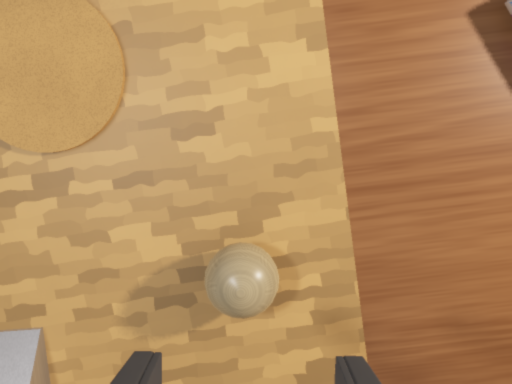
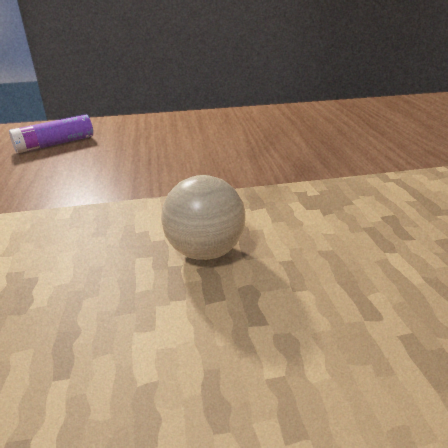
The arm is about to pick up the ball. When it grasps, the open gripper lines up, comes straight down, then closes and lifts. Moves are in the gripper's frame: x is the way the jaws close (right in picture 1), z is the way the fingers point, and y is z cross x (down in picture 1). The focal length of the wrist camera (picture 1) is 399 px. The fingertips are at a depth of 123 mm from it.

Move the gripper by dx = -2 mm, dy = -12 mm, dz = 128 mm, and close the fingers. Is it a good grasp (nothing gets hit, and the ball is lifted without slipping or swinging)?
No.

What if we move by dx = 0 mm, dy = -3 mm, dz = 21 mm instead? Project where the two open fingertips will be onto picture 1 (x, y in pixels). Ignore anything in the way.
[175, 332] and [323, 335]
